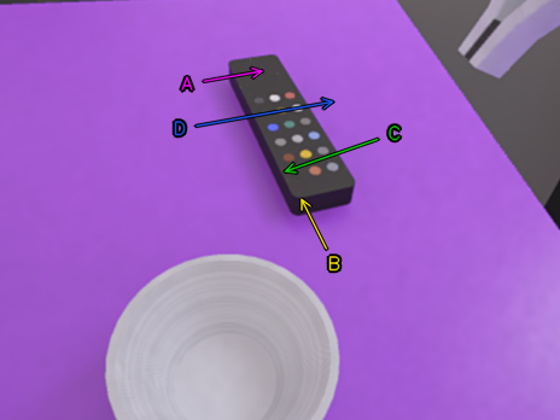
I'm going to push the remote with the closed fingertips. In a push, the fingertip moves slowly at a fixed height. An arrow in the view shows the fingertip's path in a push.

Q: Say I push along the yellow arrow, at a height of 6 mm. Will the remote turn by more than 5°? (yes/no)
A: no
